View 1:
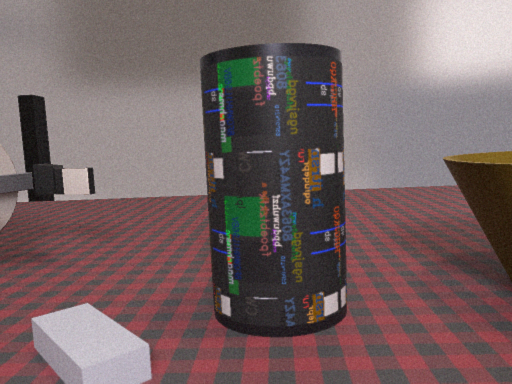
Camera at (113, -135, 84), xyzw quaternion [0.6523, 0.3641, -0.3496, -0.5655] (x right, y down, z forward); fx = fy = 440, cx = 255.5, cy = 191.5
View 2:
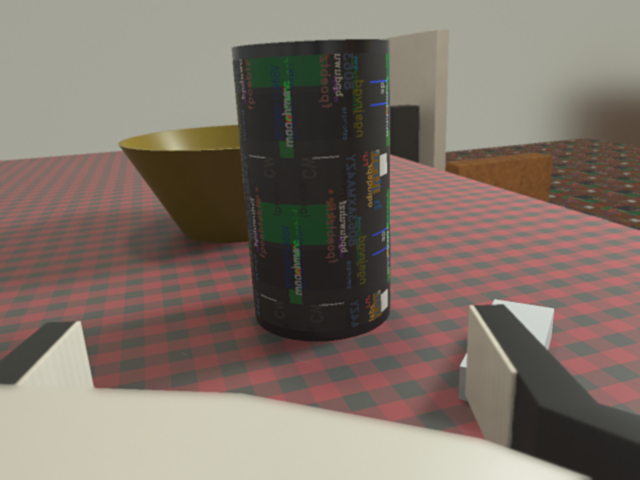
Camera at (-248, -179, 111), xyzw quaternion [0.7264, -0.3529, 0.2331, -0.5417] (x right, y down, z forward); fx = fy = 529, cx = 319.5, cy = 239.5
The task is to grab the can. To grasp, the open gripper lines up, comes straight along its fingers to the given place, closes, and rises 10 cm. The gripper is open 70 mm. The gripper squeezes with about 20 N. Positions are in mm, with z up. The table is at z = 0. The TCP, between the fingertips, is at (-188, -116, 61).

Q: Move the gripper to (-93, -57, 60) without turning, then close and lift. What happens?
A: The fingers miss it, and close on air.
